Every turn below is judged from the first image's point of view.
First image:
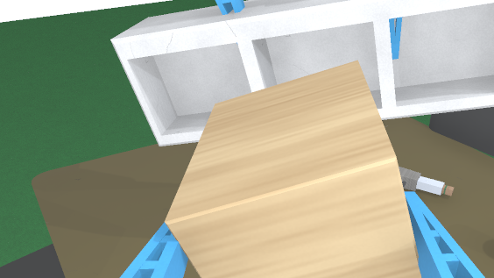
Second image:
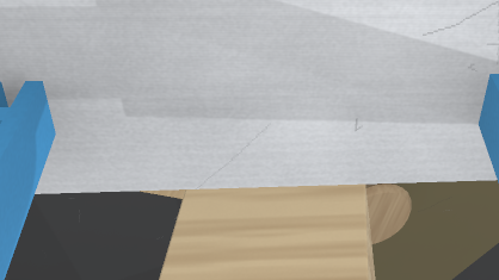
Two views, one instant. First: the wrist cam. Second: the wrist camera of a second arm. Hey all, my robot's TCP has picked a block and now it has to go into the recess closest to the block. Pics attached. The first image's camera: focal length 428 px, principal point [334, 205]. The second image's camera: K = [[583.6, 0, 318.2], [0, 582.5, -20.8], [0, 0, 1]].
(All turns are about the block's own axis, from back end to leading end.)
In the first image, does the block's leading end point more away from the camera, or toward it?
Away

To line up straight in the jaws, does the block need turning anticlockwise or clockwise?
Clockwise
